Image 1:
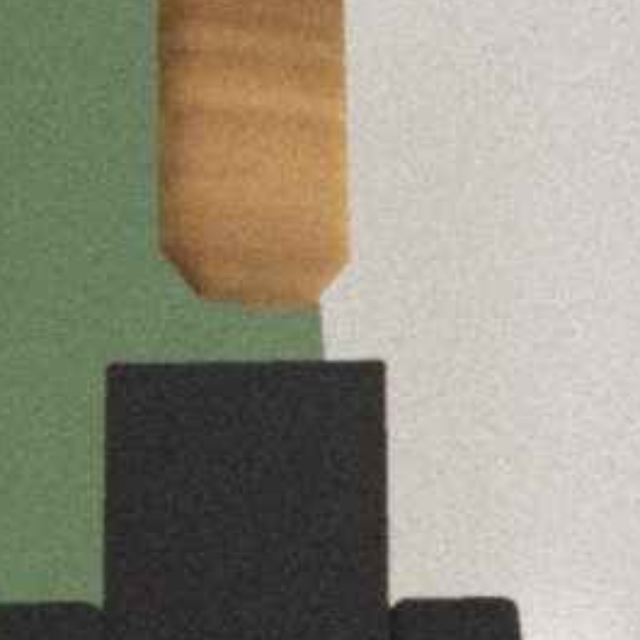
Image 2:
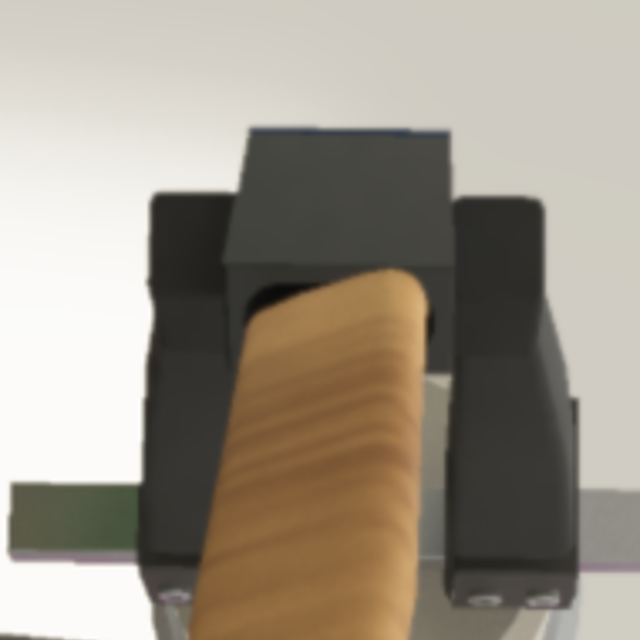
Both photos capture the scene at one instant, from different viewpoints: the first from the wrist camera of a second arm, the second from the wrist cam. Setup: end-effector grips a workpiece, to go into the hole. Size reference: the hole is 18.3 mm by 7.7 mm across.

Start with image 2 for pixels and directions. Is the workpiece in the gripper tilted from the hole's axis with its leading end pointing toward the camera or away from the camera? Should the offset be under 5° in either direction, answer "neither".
neither

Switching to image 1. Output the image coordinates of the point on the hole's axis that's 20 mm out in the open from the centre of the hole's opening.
(250, 140)

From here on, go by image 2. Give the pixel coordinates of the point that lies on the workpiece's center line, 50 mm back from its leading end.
(305, 575)

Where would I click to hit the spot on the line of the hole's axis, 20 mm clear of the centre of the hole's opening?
(331, 415)

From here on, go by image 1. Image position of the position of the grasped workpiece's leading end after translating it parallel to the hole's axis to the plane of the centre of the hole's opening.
(257, 392)

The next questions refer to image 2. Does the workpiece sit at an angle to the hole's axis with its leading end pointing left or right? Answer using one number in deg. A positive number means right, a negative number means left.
0.8

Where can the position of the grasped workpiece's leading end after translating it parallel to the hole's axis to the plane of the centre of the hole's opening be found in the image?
(340, 269)

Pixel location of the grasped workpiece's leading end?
(337, 303)

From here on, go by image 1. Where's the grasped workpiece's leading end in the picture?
(256, 300)

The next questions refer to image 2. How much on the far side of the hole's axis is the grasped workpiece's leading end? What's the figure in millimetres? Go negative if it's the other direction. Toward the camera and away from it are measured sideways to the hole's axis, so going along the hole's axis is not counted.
-5.2

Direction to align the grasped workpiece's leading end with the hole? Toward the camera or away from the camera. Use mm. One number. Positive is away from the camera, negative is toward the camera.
5.2

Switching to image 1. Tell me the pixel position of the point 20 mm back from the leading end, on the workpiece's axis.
(253, 77)

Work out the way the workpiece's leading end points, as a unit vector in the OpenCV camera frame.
[0.02, 0.99, -0.15]

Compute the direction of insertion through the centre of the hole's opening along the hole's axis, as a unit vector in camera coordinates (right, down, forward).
[0.01, 0.99, -0.14]

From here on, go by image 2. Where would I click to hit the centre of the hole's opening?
(339, 321)

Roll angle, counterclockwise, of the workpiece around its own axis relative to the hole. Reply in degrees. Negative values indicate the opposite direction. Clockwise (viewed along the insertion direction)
20.6

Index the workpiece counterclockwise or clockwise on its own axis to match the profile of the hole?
Clockwise

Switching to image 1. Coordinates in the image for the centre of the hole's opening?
(250, 377)

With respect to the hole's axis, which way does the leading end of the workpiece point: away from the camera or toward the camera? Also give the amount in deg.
Toward, 0.7°
